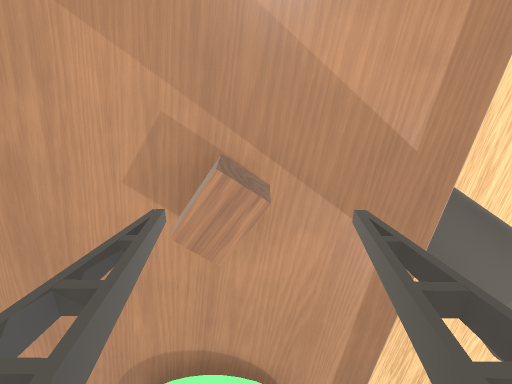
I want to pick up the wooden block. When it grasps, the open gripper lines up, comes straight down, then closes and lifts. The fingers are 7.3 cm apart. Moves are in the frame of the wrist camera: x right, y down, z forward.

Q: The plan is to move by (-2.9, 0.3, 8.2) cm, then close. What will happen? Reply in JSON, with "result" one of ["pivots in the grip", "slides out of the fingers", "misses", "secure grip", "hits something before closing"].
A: {"result": "secure grip"}

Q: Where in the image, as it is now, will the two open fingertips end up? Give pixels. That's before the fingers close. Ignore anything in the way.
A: (157, 211) and (269, 211)

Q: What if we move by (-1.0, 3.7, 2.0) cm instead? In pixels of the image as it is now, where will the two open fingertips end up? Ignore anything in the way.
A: (157, 294) and (318, 295)

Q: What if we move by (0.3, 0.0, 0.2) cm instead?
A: (174, 215) and (358, 215)

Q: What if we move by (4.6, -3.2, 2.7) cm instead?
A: (278, 143) and (432, 143)

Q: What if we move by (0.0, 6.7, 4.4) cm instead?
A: (189, 334) and (327, 335)

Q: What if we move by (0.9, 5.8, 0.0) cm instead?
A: (187, 364) and (375, 365)

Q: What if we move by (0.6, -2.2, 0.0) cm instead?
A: (181, 159) and (368, 160)
